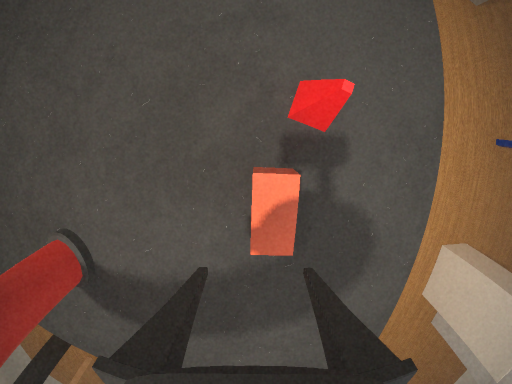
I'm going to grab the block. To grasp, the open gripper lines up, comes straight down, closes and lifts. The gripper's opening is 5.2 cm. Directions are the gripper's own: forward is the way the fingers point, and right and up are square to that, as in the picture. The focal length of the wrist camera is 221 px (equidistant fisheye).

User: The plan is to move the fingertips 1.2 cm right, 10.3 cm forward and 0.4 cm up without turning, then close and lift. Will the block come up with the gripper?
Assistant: Yes
